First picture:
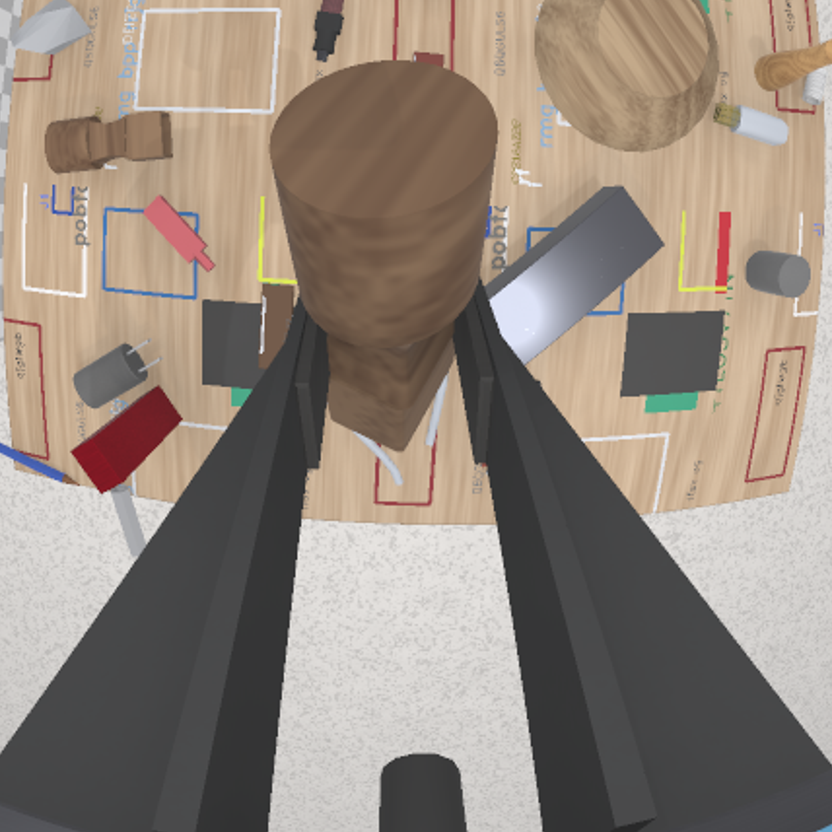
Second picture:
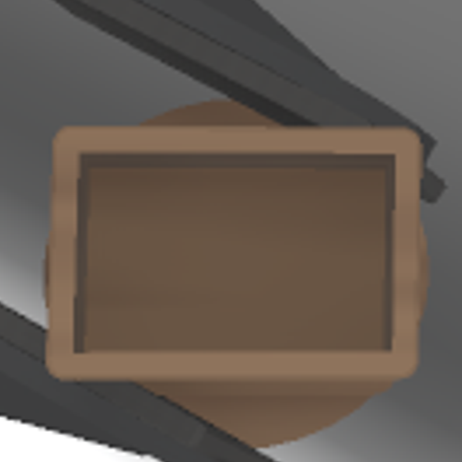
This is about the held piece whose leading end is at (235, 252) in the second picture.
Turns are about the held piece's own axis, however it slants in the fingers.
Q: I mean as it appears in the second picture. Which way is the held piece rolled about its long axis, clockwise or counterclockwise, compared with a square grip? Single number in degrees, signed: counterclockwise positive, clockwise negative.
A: +29
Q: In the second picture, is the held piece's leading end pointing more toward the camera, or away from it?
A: toward
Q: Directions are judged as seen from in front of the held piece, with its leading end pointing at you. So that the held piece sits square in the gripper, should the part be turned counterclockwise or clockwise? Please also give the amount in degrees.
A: clockwise, 29°
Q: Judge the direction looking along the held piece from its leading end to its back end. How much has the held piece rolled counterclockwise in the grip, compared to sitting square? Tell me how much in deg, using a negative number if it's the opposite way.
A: +29
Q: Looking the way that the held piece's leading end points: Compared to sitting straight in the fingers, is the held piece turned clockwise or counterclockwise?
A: clockwise
